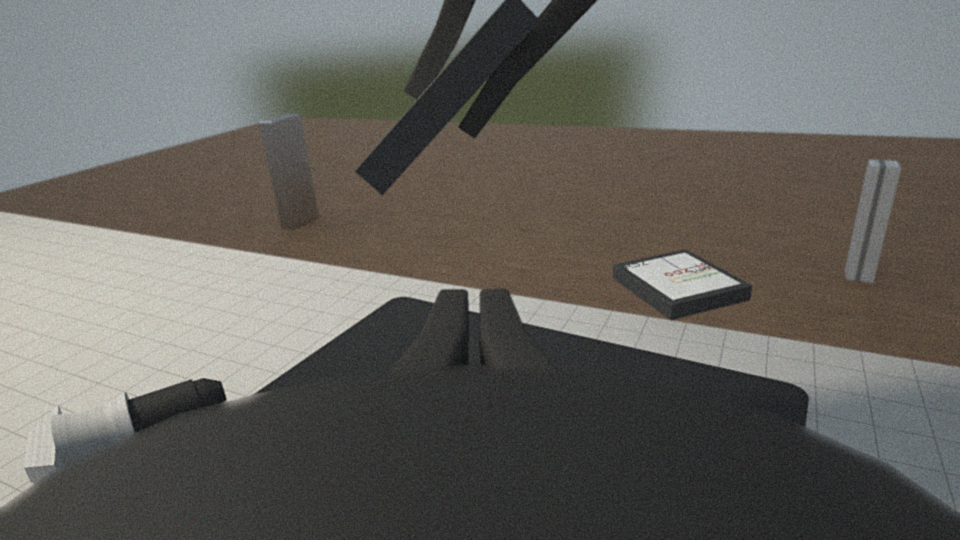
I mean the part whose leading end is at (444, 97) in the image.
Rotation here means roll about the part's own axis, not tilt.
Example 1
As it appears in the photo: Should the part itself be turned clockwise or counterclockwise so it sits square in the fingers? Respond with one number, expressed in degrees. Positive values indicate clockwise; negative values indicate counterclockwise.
-10

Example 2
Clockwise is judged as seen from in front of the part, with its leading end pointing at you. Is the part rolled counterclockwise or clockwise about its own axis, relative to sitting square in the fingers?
clockwise
